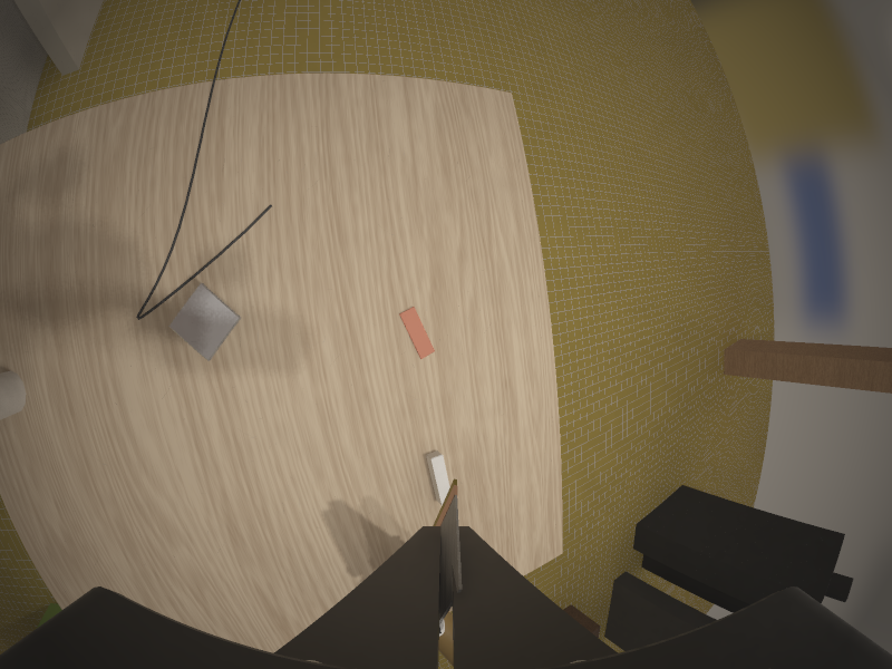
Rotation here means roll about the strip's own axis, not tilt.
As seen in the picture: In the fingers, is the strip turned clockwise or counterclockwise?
clockwise

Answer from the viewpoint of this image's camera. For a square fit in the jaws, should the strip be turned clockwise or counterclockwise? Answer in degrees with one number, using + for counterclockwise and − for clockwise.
20

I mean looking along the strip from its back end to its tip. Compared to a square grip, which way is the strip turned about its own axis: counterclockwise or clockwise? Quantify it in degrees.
clockwise, 20°
